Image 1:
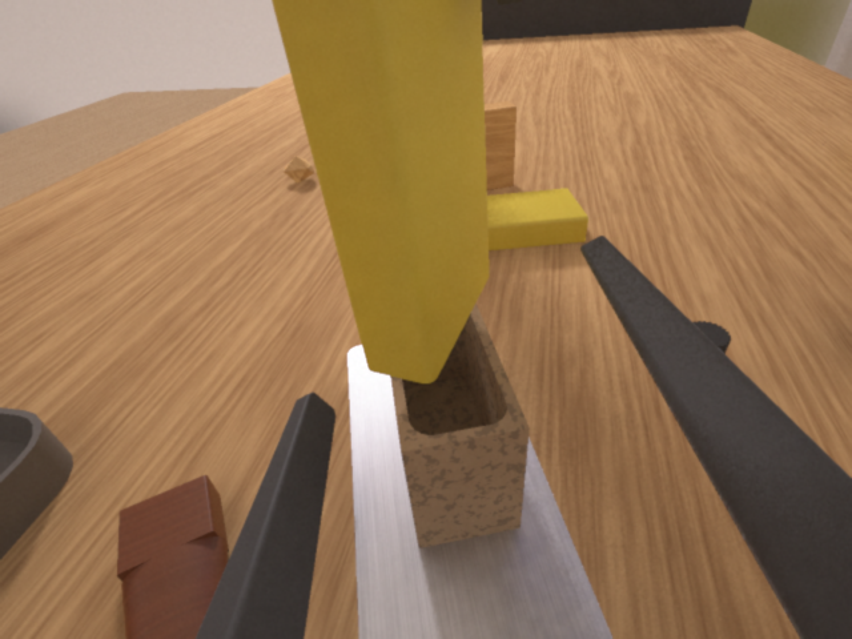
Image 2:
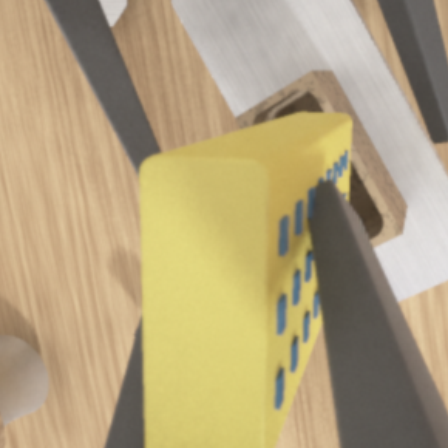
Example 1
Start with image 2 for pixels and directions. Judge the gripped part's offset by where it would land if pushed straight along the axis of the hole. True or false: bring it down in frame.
False

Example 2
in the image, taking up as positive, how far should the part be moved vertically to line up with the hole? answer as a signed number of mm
+3.0 mm

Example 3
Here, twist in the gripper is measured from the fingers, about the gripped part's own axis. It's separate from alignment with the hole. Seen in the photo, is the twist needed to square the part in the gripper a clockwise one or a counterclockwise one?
It's a counterclockwise twist.

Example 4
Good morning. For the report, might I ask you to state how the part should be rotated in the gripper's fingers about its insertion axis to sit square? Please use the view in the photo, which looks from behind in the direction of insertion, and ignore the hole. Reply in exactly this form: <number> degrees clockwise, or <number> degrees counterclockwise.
31 degrees counterclockwise

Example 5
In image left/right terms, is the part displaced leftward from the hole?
No

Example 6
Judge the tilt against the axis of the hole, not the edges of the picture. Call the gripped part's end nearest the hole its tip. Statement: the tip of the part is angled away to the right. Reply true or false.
false

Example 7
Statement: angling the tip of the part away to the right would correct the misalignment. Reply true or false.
true

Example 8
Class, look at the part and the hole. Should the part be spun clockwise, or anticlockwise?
anticlockwise
